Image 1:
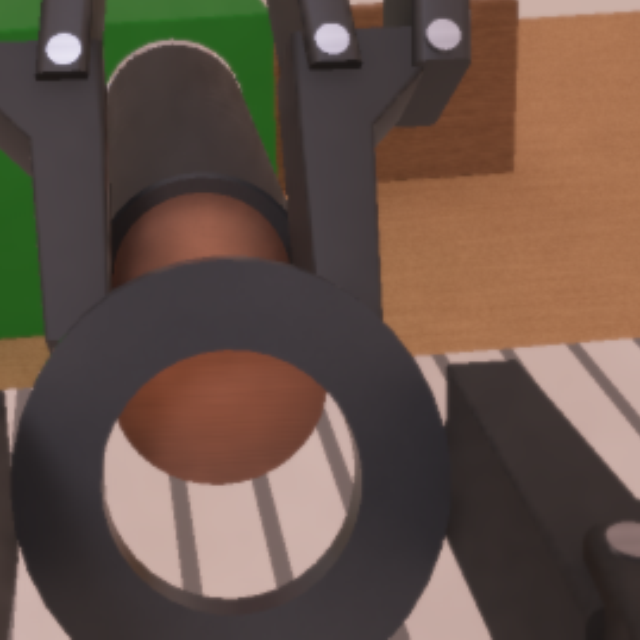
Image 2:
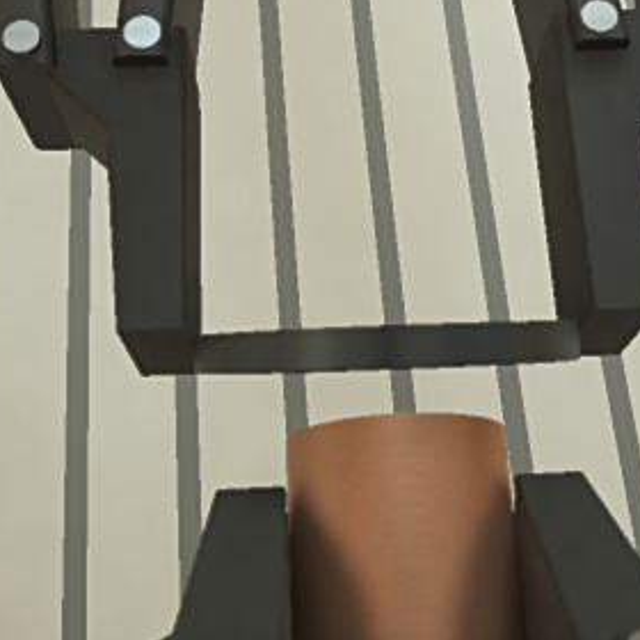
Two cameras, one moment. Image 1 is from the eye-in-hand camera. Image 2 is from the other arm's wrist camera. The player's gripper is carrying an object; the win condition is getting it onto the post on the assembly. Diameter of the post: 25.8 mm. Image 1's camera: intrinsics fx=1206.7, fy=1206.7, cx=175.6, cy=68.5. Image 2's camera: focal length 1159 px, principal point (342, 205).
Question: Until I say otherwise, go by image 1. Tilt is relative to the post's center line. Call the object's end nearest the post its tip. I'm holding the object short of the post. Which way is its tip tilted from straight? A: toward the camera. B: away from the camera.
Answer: B
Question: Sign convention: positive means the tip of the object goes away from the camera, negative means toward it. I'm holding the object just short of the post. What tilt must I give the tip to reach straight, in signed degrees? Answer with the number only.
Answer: -15
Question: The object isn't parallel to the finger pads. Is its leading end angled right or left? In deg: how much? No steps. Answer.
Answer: 0°
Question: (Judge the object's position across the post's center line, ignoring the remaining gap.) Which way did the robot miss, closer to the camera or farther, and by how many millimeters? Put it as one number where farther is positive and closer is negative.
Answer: +5 mm
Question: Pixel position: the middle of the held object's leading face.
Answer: (228, 469)
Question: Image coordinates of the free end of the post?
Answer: (219, 386)
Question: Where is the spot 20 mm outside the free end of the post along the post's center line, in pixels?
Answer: (234, 478)
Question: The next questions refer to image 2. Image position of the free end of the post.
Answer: (394, 436)
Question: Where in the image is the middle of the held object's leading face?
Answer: (386, 367)
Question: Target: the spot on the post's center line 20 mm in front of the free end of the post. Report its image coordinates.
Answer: (384, 276)
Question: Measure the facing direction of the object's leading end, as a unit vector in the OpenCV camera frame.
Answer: [0.04, 0.99, -0.12]
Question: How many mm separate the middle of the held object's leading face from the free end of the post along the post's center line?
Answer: 10 mm
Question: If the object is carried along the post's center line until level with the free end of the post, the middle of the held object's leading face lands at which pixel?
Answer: (391, 445)
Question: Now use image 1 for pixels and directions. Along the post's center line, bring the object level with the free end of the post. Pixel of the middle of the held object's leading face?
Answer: (222, 426)
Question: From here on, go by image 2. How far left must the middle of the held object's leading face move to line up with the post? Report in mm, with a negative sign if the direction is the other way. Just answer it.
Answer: 0
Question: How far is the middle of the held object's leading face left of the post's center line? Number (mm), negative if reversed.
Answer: 0
